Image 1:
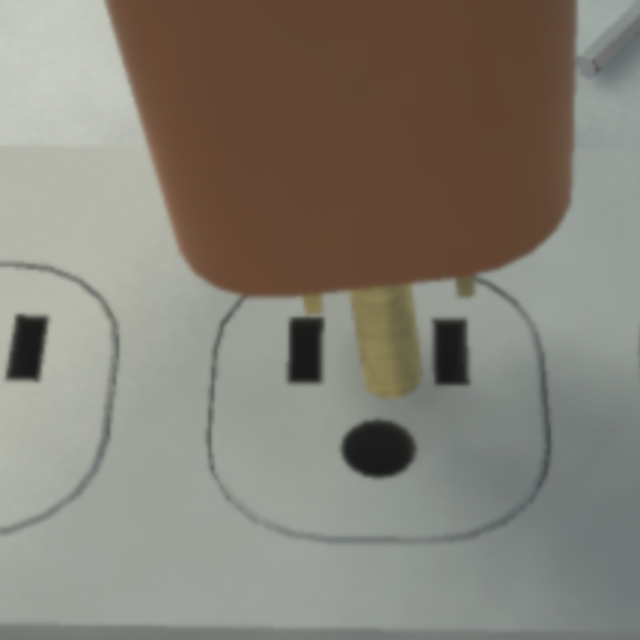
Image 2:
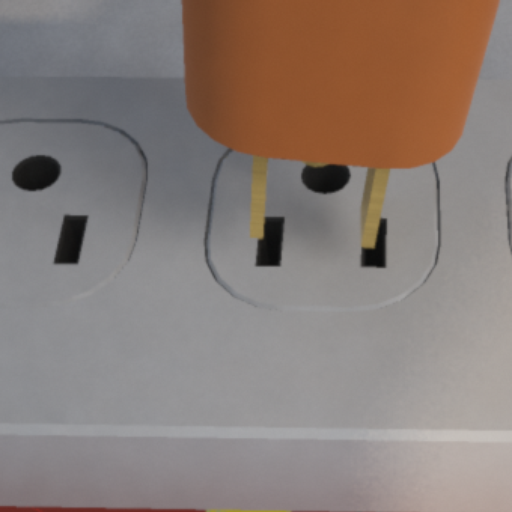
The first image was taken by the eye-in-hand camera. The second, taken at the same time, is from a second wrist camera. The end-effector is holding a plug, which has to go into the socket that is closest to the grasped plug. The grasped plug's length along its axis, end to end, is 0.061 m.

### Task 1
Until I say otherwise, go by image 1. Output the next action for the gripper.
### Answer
Swing the plug's top 8° right, pivoting on its lower end. Move the plug 0.7 mm left and 2.4 mm towards the camera. Then push it straight in.
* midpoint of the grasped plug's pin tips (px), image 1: [391, 326]
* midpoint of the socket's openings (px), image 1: [378, 395]
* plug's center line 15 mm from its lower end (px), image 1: [372, 182]
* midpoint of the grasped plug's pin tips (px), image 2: [313, 191]
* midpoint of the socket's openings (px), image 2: [323, 210]
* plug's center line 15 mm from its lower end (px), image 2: [325, 89]
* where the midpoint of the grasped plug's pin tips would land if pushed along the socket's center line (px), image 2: [316, 224]
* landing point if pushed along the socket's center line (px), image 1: [387, 374]
